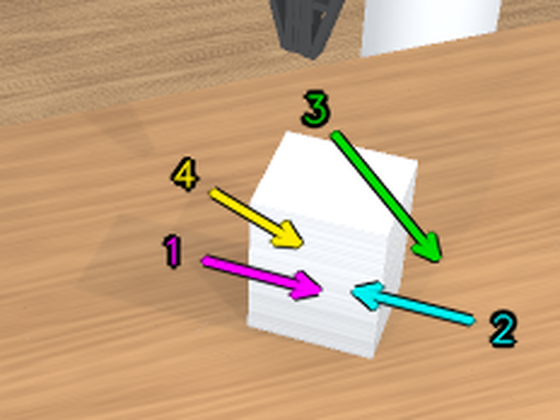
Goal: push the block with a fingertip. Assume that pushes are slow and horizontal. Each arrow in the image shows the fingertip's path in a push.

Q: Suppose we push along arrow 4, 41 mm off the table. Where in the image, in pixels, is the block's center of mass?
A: (329, 246)

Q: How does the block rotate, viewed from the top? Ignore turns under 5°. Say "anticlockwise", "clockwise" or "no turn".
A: anticlockwise
